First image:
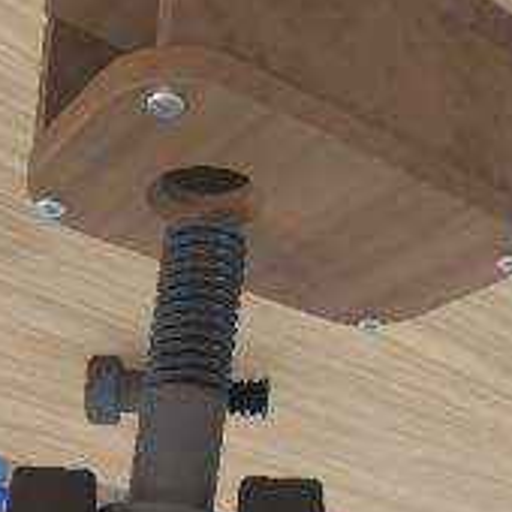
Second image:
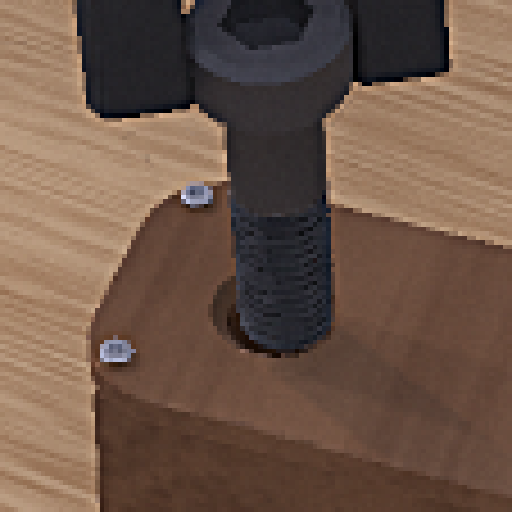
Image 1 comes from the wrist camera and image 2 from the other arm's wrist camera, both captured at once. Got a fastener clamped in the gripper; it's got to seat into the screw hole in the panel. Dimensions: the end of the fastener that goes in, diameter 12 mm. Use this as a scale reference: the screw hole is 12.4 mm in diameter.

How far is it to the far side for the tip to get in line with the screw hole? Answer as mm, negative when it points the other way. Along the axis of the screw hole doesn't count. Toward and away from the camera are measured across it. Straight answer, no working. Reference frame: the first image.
-4.5
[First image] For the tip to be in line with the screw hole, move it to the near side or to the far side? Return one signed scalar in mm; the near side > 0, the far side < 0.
4.5
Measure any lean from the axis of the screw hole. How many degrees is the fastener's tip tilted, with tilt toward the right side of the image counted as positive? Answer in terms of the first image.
4°
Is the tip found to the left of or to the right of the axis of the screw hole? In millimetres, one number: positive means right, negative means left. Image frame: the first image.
0.4
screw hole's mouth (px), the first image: (205, 199)
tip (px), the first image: (206, 237)
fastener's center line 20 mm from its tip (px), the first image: (188, 374)
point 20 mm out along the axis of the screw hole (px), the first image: (197, 339)
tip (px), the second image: (287, 317)
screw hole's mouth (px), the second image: (275, 310)
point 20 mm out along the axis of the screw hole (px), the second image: (277, 195)
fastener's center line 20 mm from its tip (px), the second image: (279, 204)
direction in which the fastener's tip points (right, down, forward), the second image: [0.08, 0.58, 0.81]
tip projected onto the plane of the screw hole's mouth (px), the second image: (286, 335)
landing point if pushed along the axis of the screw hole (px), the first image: (207, 216)
